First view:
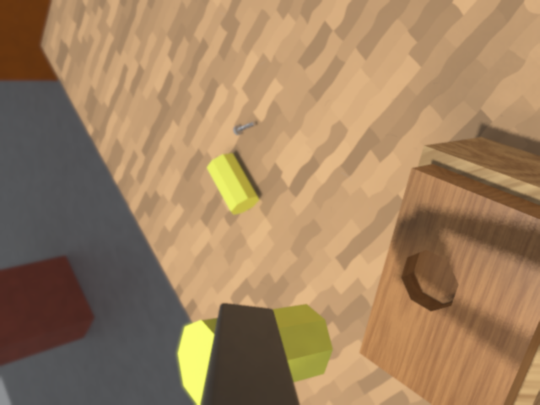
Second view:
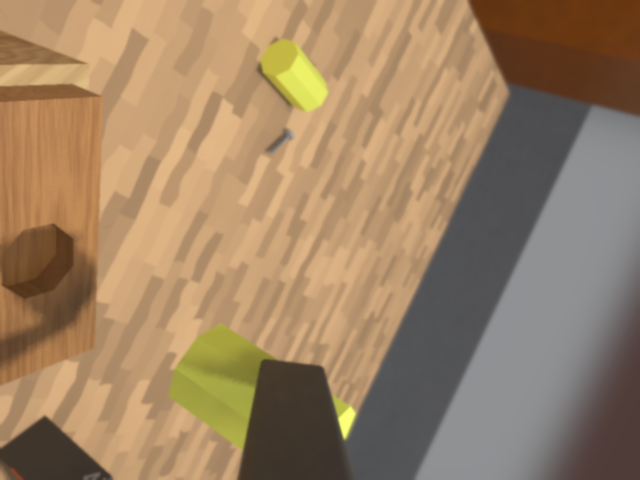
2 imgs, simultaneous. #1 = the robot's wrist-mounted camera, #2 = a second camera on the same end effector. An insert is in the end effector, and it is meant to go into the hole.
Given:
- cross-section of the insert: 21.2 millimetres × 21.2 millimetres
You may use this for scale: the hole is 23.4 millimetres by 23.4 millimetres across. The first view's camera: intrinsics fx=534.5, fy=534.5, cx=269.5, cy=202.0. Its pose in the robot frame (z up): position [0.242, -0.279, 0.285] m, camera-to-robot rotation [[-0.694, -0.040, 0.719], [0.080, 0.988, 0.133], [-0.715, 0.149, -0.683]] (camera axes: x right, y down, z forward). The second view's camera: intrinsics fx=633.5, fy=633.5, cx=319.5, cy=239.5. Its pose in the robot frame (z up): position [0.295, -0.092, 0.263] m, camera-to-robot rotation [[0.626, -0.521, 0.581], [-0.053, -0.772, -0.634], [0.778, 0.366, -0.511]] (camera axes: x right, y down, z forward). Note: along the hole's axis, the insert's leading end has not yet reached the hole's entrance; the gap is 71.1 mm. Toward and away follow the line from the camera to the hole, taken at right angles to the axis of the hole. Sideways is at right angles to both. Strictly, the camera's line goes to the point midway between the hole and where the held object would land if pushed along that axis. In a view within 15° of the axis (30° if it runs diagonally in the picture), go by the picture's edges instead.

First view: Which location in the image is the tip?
(305, 340)

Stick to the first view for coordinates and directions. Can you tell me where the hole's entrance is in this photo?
(428, 280)

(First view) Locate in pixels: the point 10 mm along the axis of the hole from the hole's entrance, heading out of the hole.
(415, 287)

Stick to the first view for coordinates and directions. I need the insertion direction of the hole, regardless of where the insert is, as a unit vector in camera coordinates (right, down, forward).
[0.72, -0.15, 0.68]

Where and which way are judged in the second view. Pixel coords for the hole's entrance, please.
(39, 261)

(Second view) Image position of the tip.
(201, 363)

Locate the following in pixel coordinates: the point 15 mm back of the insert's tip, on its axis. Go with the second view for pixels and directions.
(248, 395)

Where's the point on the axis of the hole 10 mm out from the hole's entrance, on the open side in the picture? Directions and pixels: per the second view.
(57, 274)

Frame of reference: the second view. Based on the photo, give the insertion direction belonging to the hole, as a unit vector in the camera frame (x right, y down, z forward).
[-0.78, -0.37, 0.51]

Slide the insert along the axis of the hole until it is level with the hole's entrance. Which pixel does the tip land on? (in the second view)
(42, 255)

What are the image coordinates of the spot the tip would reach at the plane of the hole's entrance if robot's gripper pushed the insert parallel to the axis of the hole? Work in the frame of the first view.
(424, 282)

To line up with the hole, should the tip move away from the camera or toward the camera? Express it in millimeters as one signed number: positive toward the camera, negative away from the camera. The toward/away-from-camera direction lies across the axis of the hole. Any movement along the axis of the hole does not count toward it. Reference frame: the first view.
2.0

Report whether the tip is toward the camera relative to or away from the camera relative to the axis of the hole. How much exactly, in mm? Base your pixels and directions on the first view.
away, 2.0 mm
